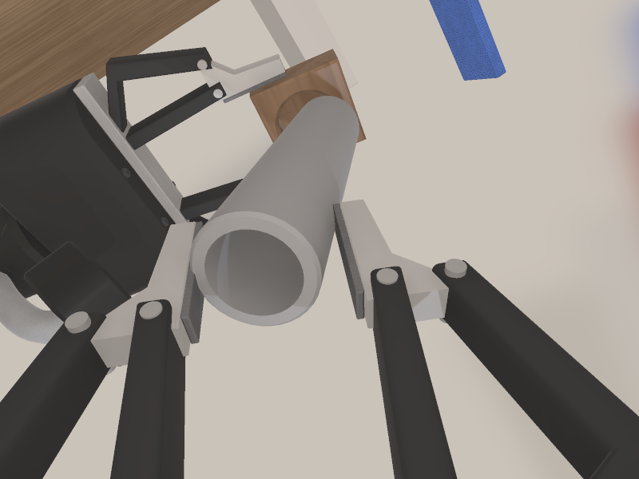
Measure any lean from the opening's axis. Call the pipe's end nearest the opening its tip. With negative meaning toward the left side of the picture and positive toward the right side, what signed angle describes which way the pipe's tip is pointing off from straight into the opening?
+12°

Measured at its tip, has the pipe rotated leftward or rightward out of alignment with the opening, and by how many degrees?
Rightward, 12°

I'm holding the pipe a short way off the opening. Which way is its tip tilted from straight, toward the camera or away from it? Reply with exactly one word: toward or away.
away

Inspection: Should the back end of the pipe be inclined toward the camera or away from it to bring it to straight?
The back end should be inclined 14° away from the camera.

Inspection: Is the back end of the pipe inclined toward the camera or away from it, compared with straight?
The back end is inclined 14° toward the camera.

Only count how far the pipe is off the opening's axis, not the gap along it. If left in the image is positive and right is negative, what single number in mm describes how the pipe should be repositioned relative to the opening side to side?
+8.2 mm

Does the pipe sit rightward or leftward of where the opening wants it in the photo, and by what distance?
Rightward, 8.2 mm

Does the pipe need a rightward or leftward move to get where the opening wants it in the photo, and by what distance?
Leftward, 8.2 mm
